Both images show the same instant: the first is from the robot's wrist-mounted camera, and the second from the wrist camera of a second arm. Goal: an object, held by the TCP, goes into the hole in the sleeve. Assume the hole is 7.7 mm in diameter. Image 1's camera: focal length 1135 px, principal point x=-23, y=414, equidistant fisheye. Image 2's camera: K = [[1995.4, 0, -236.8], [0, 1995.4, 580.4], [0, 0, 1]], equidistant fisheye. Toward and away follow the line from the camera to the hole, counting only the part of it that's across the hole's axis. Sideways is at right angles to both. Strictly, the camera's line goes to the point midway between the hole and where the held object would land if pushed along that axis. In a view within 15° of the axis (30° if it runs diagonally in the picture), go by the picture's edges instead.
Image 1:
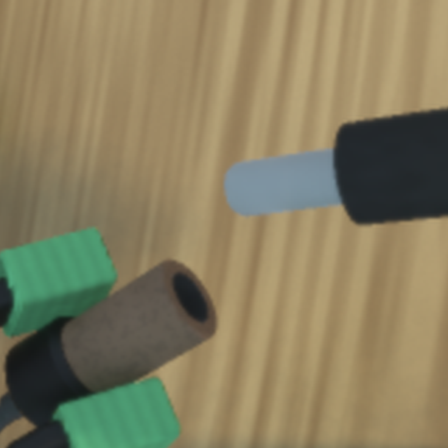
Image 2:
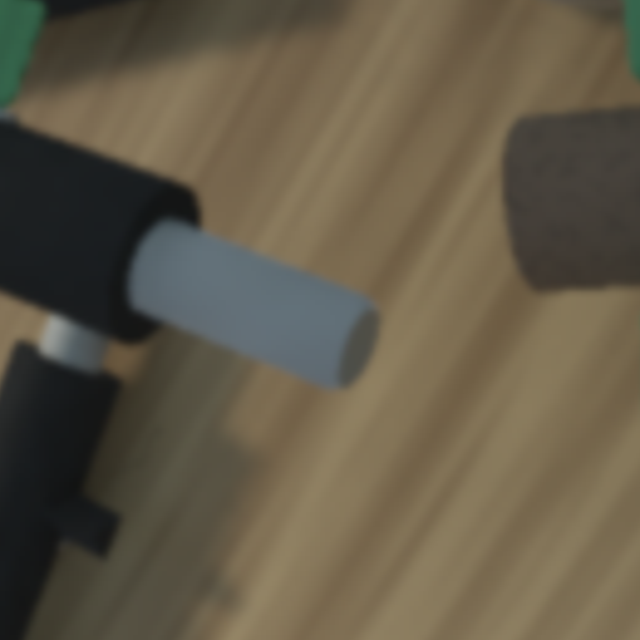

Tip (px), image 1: x=236, y=190
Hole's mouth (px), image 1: x=190, y=297
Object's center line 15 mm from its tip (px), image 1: x=335, y=176
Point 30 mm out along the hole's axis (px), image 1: x=368, y=188
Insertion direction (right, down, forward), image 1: [-0.68, 0.42, 0.61]
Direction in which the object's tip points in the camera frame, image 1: [-0.73, 0.01, 0.68]
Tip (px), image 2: x=359, y=347
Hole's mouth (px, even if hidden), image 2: x=526, y=204
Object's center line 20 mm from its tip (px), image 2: x=133, y=256
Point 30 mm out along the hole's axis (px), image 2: x=155, y=237
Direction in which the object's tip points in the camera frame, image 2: [0.74, 0.41, -0.54]
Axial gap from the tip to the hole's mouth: 13.2 mm
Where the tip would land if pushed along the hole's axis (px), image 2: x=531, y=338
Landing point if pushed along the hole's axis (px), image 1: x=163, y=237

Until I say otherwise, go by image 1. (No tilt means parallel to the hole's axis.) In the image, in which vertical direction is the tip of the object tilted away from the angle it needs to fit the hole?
Up

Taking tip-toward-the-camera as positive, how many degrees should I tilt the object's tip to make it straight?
11 degrees

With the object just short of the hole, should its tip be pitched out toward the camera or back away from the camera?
Out toward the camera

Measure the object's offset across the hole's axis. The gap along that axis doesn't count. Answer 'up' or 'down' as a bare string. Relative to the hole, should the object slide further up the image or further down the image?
down
